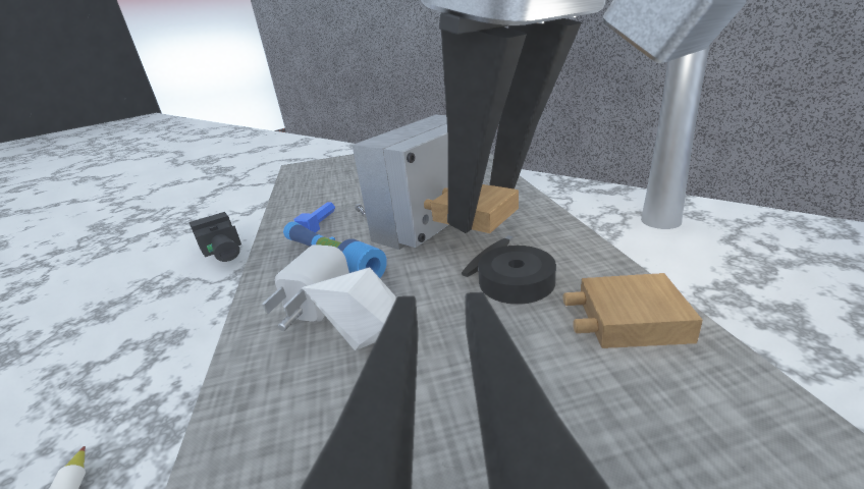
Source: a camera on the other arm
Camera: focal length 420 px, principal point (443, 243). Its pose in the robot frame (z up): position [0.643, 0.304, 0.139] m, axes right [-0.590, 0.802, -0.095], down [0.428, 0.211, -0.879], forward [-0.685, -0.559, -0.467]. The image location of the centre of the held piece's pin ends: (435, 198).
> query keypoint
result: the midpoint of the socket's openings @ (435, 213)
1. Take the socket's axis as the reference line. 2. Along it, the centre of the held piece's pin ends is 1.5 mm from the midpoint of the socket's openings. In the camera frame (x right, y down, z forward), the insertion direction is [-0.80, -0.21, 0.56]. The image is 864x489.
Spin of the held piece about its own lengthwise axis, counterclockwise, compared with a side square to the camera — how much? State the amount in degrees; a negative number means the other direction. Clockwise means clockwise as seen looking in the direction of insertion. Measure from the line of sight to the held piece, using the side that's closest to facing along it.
28

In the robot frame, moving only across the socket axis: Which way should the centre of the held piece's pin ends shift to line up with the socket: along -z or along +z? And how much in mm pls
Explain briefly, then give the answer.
Move down in the image ≈ 10.6 mm, along [0.48, 0.00, -0.88]
Move farther from the camera ≈ 5.3 mm, along [-0.88, 0.00, -0.48]
z: 10.6 × -0.88 + 5.3 × -0.48 = -11.9 mm
=> 11.9 mm -z

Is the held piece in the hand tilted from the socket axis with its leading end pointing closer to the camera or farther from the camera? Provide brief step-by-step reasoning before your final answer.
Leading end at (435, 198)
50 mm back along its center line: (500, 210)
If it were straight, that would be at (499, 210)
The difference has a component of 1.3 px farther from the camera
At about 0.75 px/mm, that's 1.3 / 0.75 = 1.7 mm
Its back end leans asin(1.7 / 50) = 2° that way, so its leading end points closer to the camera
=> Closer

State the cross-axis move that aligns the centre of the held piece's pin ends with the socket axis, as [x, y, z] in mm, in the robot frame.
[0.3, 0.0, -11.8]

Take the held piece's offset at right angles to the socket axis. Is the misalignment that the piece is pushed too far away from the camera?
No

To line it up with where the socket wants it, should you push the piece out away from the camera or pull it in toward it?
Push out

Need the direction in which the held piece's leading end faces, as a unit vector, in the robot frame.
[0.03, -1.00, 0.01]
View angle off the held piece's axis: 56°
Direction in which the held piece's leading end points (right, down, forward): [-0.82, -0.21, 0.53]
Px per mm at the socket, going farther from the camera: 0.8
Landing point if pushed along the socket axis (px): (433, 197)
